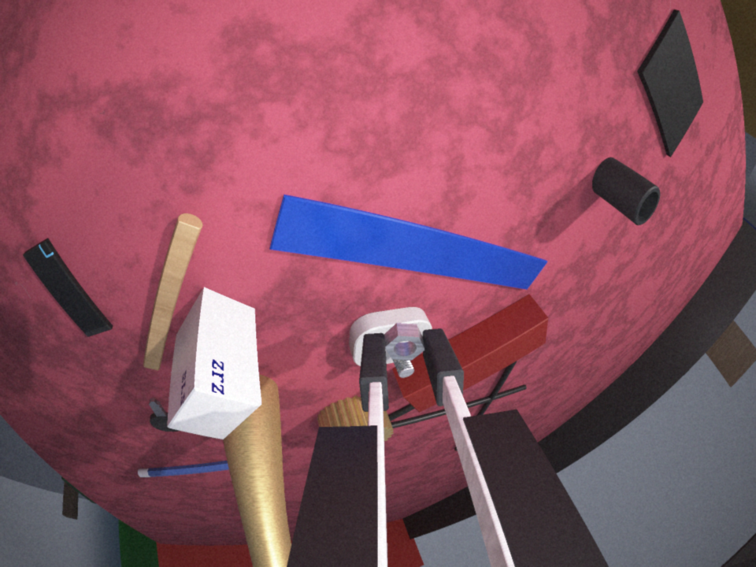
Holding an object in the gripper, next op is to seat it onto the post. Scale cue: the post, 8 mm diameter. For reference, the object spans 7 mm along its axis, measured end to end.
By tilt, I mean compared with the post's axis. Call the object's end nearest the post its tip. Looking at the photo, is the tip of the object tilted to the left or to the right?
To the right.
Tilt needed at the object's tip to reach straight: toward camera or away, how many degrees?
Toward, 10.3°
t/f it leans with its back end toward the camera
true
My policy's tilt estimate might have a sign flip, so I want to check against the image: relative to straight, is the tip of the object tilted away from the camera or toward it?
The tip is tilted away from the camera.
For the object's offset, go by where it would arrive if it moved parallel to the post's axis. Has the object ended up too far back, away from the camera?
No
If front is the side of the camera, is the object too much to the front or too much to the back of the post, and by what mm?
Too much to the front, 38.1 mm.
